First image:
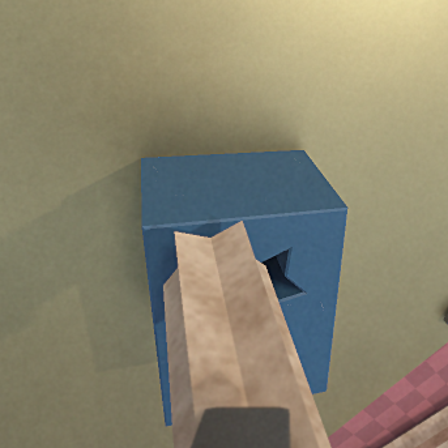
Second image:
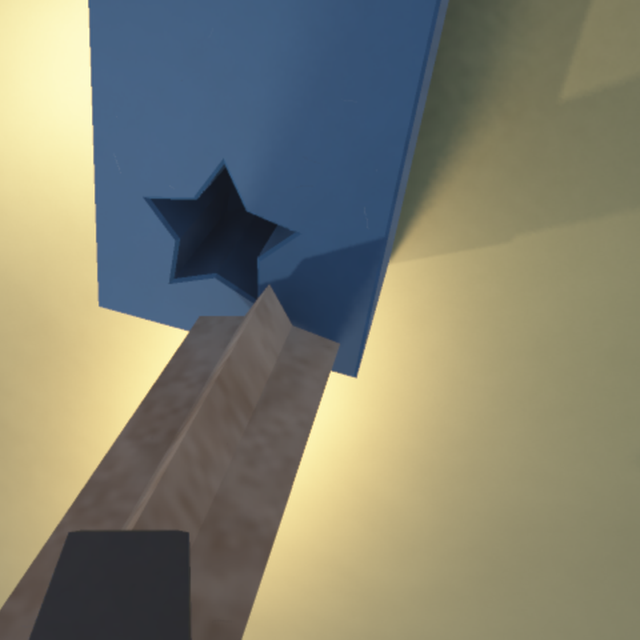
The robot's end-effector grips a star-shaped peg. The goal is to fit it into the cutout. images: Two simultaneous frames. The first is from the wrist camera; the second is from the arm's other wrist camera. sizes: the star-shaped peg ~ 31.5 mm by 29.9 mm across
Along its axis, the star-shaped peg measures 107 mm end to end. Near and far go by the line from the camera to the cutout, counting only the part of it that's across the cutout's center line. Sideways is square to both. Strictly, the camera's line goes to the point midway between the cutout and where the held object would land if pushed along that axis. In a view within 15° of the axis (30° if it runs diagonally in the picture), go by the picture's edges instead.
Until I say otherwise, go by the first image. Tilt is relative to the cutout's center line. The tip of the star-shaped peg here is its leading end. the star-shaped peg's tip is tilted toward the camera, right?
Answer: yes
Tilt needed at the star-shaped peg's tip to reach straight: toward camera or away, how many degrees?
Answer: Away, 2°
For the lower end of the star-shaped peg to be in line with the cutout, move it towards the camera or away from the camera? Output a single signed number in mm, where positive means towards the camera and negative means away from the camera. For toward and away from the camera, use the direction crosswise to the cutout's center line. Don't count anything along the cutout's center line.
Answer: -22.2
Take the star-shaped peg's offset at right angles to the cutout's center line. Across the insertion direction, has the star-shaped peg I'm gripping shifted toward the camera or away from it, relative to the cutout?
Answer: It has shifted toward the camera.
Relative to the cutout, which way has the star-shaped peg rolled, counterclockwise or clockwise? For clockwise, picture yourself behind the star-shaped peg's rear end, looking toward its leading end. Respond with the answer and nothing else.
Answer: counterclockwise
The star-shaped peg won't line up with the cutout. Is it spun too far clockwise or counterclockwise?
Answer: It's spun 5° too far counterclockwise.
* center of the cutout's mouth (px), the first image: [259, 287]
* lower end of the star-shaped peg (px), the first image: [214, 262]
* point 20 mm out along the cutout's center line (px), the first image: [272, 326]
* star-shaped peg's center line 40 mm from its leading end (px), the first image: [235, 361]
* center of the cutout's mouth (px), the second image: [217, 238]
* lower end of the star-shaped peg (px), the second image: [267, 348]
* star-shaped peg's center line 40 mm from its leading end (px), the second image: [201, 483]
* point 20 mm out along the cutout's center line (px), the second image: [182, 285]
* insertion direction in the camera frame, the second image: [0.32, -0.47, 0.82]
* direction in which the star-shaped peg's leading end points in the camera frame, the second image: [0.31, -0.44, 0.84]
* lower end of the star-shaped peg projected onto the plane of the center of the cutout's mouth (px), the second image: [278, 325]
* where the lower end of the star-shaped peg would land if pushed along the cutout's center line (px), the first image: [210, 246]
